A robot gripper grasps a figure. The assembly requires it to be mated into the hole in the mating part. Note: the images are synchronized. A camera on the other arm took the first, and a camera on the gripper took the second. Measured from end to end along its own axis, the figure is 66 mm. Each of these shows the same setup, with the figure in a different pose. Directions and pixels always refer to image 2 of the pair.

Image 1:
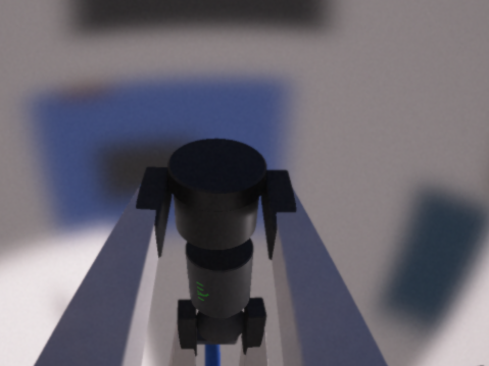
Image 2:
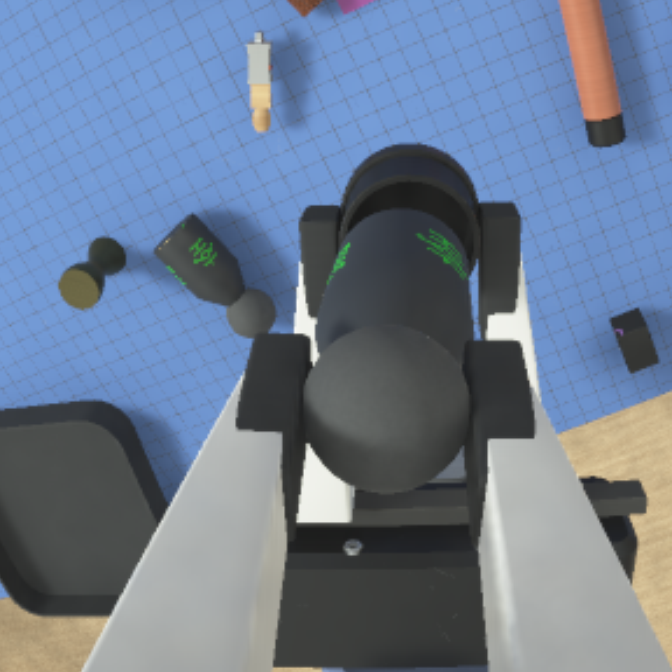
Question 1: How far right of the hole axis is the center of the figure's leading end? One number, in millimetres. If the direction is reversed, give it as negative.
-1.5

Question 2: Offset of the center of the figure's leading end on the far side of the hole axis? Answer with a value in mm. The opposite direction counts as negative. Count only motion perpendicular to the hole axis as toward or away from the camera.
2.2

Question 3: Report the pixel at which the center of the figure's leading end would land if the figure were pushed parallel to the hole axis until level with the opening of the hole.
[402, 253]

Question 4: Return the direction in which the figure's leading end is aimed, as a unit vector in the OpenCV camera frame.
[0.01, -0.34, 0.94]

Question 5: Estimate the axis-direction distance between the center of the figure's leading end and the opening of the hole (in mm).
11.3

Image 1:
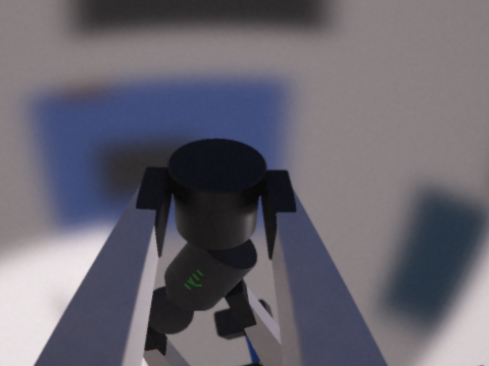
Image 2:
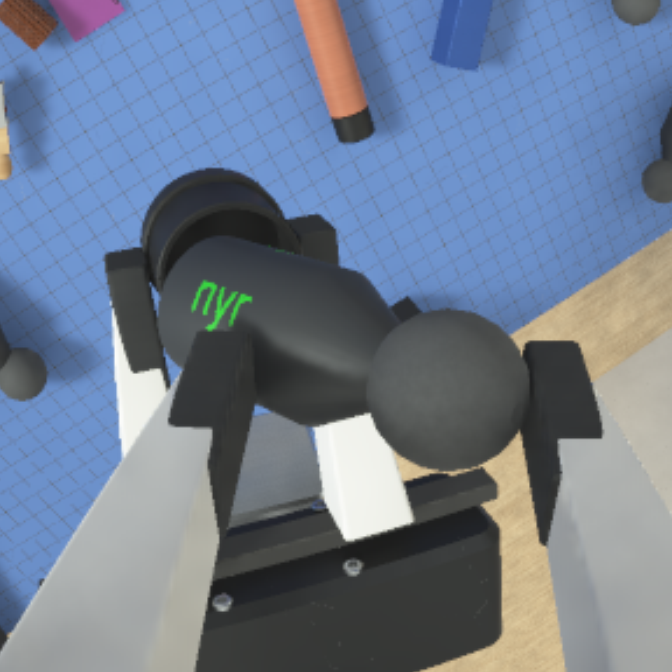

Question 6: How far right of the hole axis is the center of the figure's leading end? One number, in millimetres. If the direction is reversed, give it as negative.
-5.8

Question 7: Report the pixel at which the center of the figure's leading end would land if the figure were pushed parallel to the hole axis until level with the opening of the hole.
[206, 287]

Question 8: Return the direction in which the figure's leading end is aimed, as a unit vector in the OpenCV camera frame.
[-0.80, -0.19, 0.57]

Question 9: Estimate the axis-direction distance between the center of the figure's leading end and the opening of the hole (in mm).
10.0

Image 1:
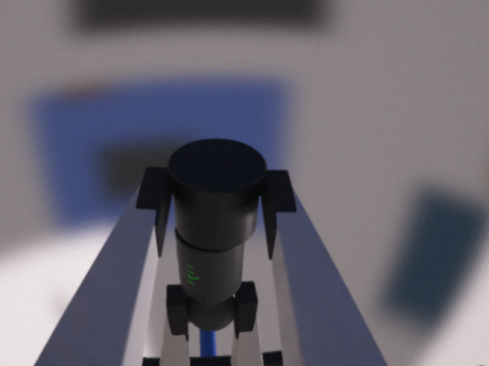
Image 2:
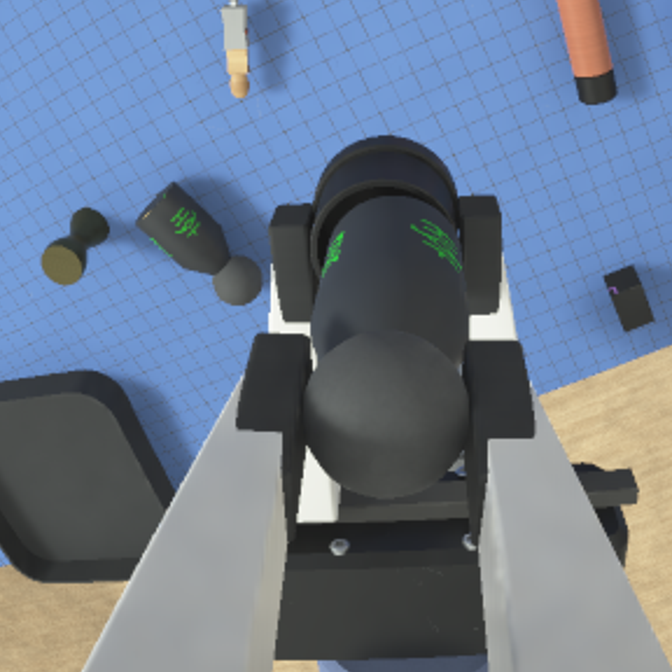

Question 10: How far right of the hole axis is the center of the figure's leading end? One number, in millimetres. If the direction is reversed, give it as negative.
2.2

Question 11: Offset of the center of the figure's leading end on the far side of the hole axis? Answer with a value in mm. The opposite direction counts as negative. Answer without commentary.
0.4

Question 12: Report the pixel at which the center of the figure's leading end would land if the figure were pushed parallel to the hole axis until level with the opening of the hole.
[394, 252]

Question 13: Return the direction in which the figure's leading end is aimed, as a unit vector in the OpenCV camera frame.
[-0.02, -0.41, 0.91]

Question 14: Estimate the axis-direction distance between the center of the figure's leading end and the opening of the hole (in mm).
2.4

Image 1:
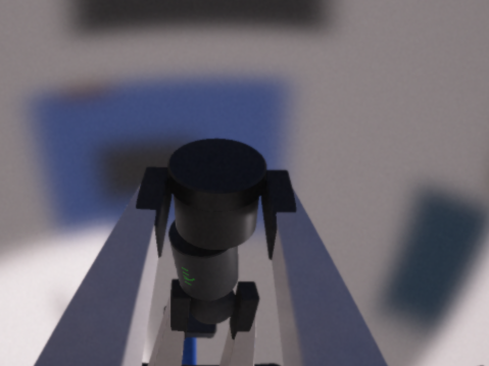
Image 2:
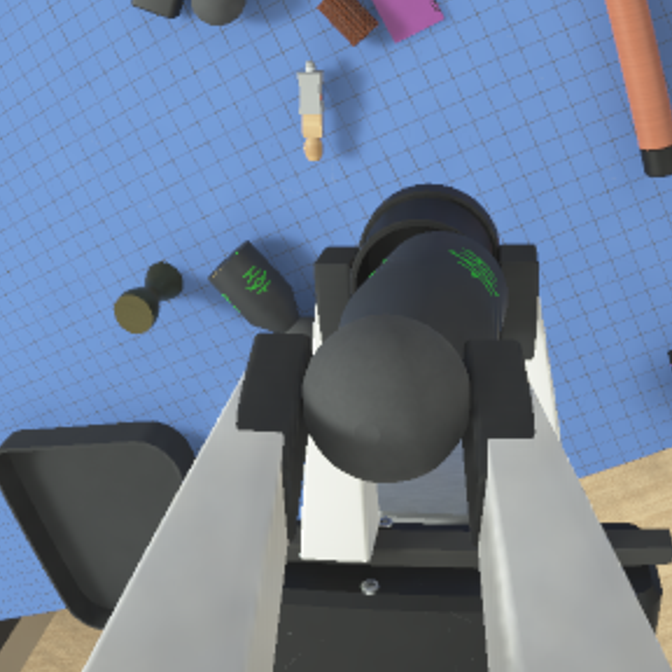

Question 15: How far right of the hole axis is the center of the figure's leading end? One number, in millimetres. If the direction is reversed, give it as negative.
4.7

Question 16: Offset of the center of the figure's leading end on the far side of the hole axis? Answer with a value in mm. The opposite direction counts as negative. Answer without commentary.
-1.9

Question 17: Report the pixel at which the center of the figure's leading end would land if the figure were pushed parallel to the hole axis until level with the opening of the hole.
[443, 286]

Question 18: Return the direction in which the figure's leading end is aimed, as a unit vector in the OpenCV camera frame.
[0.15, -0.22, 0.96]

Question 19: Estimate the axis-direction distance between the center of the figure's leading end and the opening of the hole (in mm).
5.5
